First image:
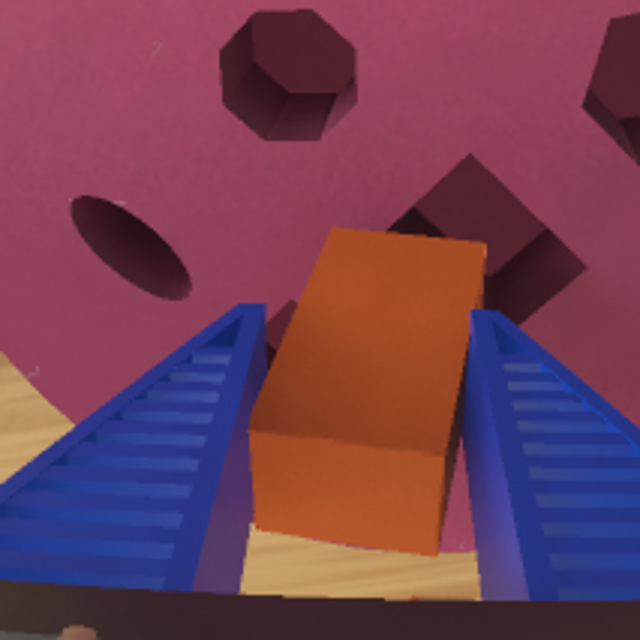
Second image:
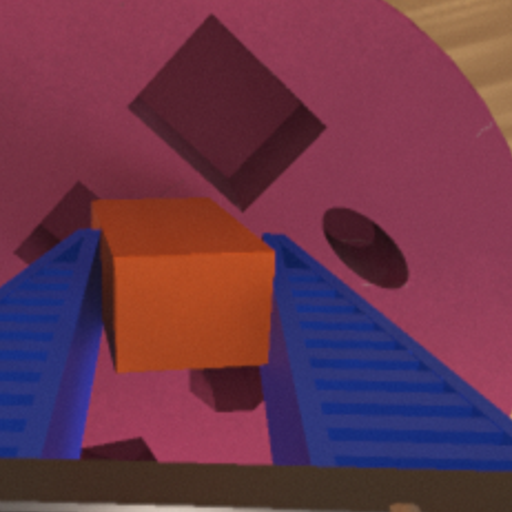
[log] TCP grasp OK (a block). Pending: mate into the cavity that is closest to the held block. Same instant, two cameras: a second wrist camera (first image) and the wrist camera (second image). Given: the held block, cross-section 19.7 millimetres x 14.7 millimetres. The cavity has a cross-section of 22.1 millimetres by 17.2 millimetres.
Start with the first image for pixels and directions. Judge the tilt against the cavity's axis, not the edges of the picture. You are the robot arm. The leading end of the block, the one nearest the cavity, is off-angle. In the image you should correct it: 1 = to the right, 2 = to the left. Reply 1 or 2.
2
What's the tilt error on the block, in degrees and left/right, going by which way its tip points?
6° right
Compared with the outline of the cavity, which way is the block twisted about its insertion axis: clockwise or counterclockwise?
It's twisted counterclockwise.
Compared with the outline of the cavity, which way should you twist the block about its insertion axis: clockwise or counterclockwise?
Twist it clockwise.
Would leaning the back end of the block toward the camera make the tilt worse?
No
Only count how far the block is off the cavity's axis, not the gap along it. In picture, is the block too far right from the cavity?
No
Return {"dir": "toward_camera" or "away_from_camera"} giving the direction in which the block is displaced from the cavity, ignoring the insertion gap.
{"dir": "away_from_camera"}
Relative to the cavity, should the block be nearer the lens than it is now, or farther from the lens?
Nearer
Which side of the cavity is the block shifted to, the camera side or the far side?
The far side, 4 mm.
